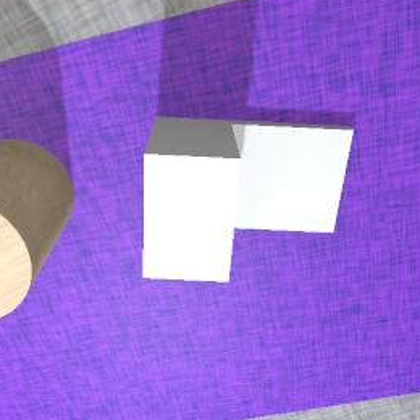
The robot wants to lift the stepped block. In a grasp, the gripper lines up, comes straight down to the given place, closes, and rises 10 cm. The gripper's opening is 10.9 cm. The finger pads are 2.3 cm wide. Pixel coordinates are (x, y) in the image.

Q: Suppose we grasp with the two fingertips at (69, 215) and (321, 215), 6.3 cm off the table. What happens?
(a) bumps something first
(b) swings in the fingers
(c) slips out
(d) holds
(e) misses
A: d
